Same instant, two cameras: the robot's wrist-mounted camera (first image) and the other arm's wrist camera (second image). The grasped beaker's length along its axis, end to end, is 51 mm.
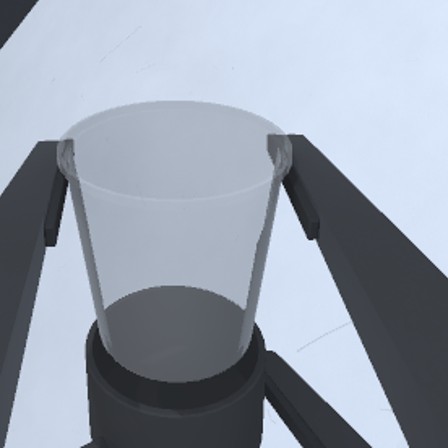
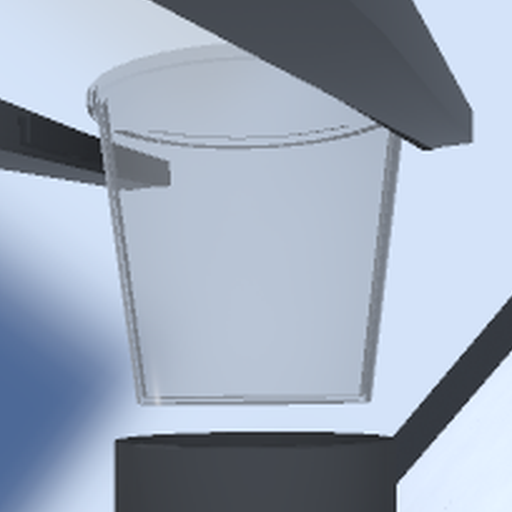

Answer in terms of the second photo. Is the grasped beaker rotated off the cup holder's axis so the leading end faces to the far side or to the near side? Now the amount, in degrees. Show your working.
If it were straight, the grasped beaker would be seen about 89° from end-on
It's seen about 89° from end-on
Its tail end leans 89 - 89 = 0°
Answer: 0°
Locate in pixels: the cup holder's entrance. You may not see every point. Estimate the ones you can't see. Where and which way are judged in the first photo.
(174, 341)
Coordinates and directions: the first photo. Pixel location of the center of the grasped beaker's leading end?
(175, 323)
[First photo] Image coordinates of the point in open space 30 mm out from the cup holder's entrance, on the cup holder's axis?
(174, 242)
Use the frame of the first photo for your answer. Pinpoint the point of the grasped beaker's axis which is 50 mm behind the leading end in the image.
(173, 146)
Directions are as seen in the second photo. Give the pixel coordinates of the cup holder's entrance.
(253, 438)
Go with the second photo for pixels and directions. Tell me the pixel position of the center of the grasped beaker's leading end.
(253, 402)
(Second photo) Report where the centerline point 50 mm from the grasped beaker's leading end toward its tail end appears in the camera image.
(249, 104)
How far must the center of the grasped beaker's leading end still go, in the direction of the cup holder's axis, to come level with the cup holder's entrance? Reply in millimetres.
5.9 mm
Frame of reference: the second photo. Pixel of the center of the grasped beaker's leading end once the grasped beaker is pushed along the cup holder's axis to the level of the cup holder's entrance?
(253, 438)
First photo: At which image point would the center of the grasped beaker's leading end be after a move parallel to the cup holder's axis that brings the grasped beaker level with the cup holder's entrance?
(175, 342)
